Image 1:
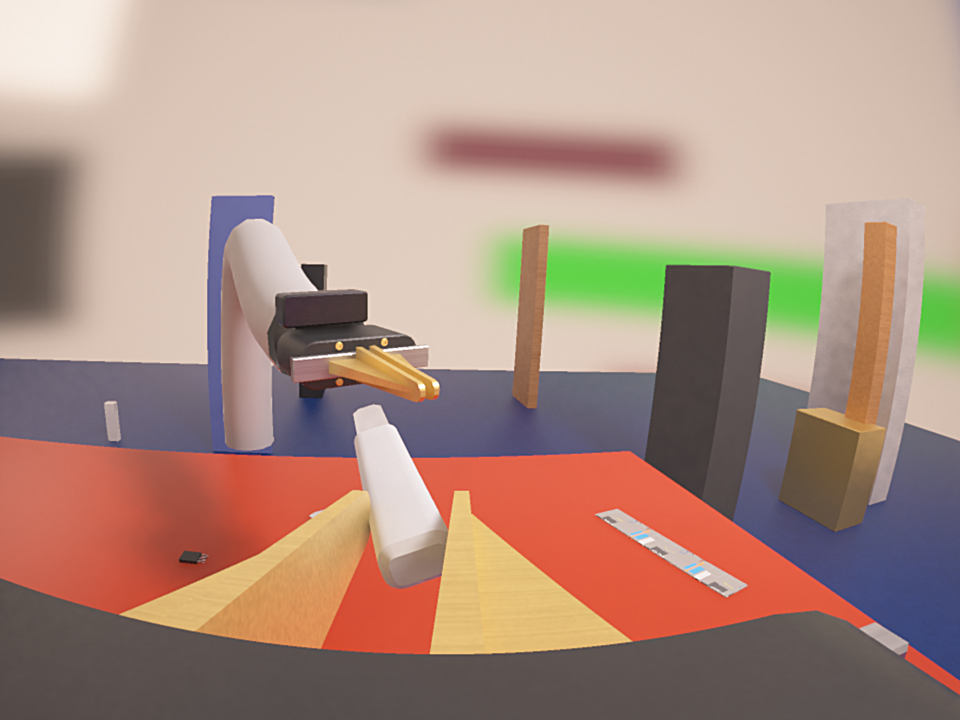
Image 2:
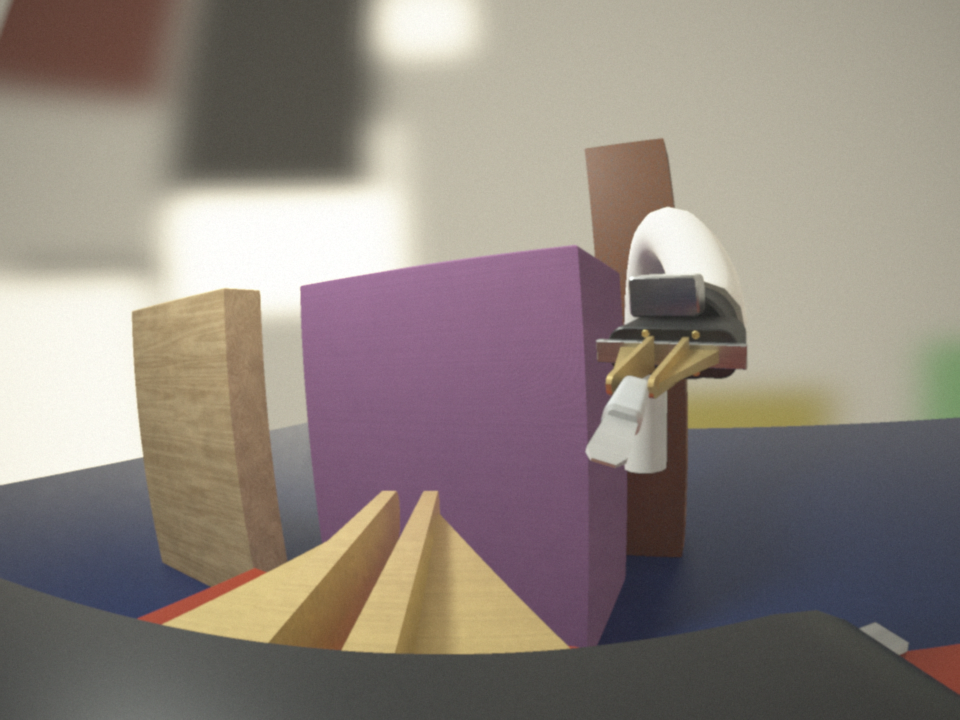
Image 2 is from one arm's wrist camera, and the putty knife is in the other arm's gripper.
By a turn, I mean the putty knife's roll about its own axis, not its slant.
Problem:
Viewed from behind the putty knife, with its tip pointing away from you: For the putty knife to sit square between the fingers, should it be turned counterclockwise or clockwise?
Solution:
Clockwise

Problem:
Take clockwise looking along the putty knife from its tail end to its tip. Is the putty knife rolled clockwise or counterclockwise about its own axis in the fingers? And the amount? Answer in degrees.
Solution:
Counterclockwise, 14°

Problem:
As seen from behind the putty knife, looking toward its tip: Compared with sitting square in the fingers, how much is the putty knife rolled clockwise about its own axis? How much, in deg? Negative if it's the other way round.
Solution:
-14
